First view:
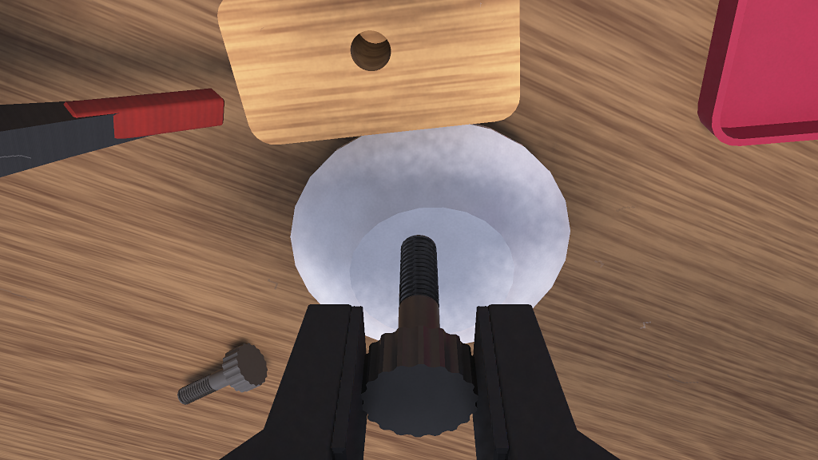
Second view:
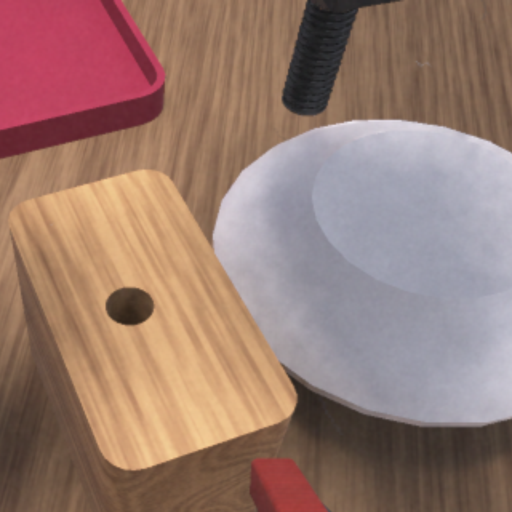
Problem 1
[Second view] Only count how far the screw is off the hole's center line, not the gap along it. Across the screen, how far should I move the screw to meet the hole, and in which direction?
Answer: 26 mm to the left
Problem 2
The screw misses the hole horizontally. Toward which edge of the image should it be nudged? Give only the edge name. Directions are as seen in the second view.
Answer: left
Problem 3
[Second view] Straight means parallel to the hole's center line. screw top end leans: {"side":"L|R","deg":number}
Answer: {"side":"R","deg":3}
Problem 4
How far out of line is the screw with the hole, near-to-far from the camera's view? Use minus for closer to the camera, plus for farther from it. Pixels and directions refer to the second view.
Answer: +23 mm
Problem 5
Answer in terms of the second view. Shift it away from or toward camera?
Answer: Toward
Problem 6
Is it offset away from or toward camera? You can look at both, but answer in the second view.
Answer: Away
